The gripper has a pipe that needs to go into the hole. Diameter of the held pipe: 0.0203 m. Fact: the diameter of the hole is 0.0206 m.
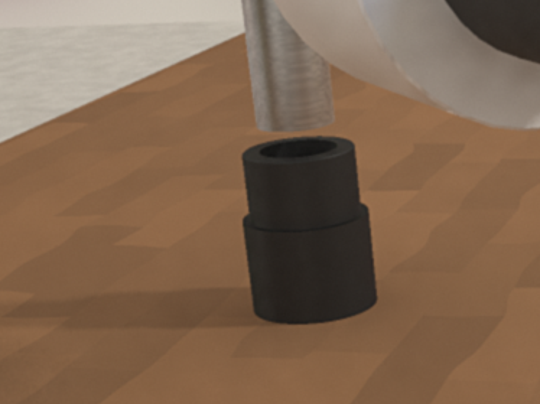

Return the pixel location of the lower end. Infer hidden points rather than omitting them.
(295, 123)
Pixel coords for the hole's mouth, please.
(298, 148)
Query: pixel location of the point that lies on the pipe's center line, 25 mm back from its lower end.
(284, 24)
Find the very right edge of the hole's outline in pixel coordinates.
(337, 144)
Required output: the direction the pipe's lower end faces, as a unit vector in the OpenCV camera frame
[0.07, 0.92, 0.39]
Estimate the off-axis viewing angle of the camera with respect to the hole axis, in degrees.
78 deg
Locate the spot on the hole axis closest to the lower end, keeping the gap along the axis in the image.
(295, 122)
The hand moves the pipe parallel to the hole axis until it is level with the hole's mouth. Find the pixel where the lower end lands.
(298, 149)
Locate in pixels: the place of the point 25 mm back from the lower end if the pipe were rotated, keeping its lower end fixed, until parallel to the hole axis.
(284, 24)
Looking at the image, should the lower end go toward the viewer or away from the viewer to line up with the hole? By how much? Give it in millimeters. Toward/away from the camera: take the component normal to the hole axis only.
Away, 1 mm
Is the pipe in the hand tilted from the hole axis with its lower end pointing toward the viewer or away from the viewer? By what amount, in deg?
0 deg
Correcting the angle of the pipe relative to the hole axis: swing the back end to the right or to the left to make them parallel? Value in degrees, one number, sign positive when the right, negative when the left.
0
